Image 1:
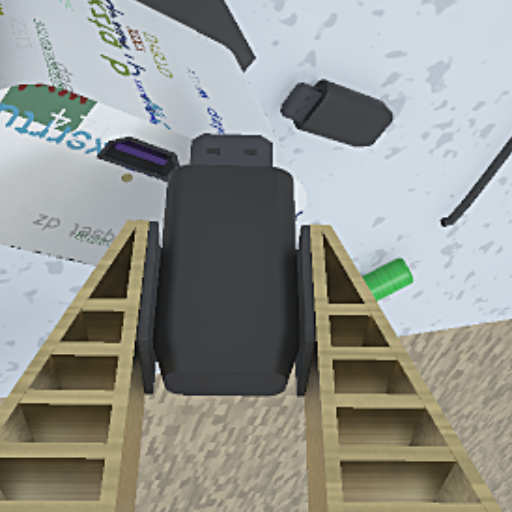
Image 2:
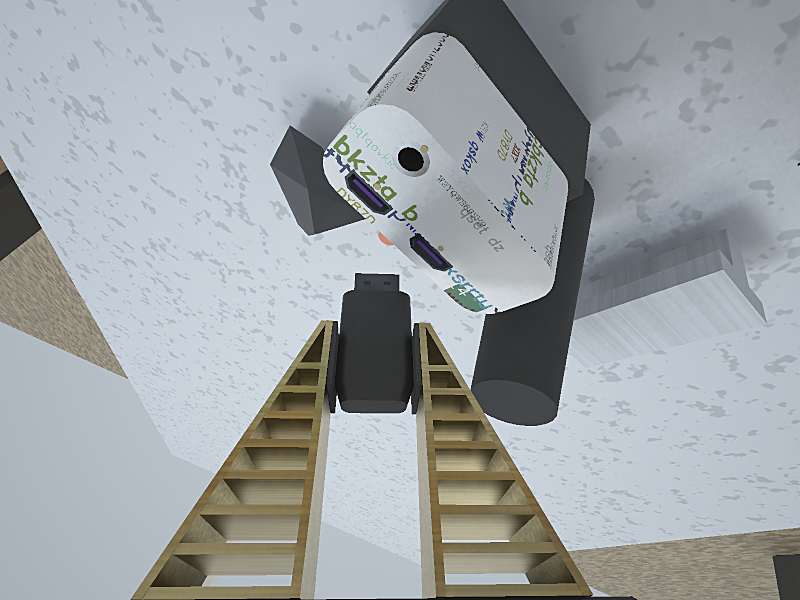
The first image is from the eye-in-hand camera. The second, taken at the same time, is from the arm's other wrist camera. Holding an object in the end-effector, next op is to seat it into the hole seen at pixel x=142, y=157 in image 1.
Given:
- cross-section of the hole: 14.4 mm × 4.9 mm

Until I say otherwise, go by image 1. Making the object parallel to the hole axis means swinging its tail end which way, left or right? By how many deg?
right, 19°

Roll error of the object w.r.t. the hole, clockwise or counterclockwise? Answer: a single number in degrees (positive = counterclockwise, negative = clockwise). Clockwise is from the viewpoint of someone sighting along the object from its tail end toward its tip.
39

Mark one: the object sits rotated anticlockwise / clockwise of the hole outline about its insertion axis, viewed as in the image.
anticlockwise

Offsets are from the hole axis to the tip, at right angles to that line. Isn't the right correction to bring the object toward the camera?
No

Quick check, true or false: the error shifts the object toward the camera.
True

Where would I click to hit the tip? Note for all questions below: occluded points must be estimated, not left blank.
(232, 142)

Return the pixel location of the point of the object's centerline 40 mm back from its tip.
(226, 349)

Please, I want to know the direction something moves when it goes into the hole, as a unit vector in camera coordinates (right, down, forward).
[-0.35, -0.69, 0.63]

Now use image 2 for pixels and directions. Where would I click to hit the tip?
(377, 278)

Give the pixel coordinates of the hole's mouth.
(429, 254)

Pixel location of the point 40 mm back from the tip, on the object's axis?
(374, 388)

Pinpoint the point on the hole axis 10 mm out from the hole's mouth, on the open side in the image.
(419, 276)

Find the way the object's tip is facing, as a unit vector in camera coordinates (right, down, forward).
[-0.01, -0.76, 0.65]

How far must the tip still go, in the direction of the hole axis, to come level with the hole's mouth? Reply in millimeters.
8.7 mm

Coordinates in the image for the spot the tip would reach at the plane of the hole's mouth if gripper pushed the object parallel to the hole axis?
(386, 259)

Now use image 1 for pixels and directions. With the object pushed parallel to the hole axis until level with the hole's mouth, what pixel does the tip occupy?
(216, 109)
